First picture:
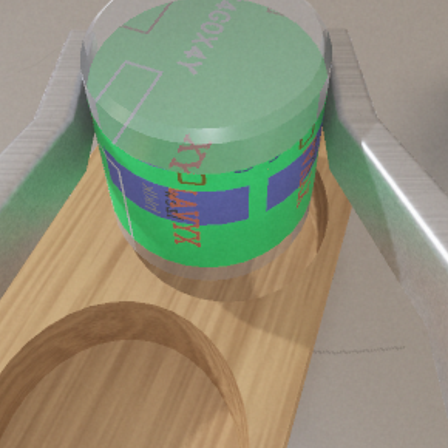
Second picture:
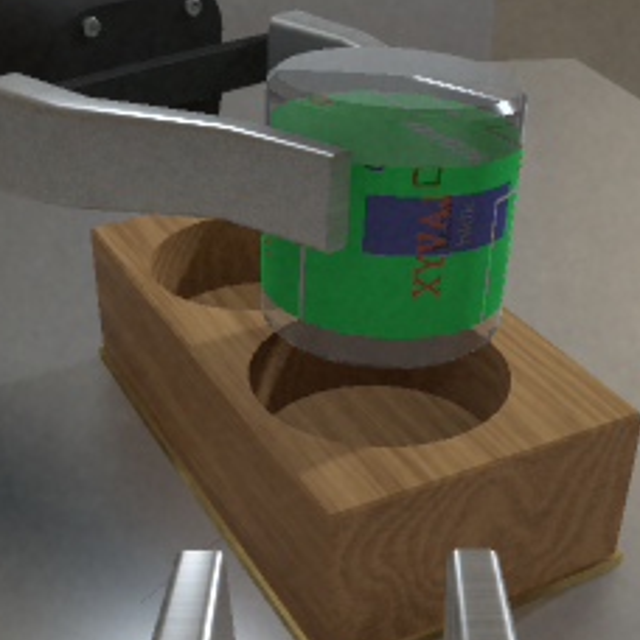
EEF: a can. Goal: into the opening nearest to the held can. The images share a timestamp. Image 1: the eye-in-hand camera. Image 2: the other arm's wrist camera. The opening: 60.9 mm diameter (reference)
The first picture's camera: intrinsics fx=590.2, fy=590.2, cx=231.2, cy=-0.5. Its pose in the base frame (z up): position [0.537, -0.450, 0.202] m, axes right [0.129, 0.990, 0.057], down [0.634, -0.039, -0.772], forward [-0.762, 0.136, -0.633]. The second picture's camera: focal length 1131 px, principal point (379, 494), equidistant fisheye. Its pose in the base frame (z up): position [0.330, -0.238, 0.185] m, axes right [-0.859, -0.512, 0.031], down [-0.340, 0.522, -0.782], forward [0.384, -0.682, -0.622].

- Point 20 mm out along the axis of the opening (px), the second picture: (382, 294)
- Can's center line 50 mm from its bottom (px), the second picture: (395, 106)
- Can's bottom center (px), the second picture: (379, 314)
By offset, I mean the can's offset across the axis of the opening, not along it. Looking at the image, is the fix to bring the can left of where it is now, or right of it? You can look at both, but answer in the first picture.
The fix is to bring it right.
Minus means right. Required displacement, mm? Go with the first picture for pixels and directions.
-4.1 mm
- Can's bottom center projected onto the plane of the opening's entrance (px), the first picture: (210, 208)
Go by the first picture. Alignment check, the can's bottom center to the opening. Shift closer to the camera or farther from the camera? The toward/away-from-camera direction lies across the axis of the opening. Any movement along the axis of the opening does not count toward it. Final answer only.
Farther
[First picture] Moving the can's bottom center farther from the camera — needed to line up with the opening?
Yes
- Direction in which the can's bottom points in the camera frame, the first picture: [0.00, 0.77, 0.63]
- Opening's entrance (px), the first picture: (225, 196)
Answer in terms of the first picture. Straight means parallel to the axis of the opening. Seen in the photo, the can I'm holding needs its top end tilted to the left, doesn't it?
No
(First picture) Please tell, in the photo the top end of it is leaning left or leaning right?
left
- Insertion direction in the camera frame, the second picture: [-0.03, 0.78, 0.62]
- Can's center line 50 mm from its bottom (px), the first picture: (207, 58)
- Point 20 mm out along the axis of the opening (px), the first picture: (229, 155)
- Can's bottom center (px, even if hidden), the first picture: (212, 185)
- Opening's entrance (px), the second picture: (380, 369)
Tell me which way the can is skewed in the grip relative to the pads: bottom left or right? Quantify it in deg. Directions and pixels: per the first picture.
0°
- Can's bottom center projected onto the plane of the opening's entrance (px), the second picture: (378, 356)
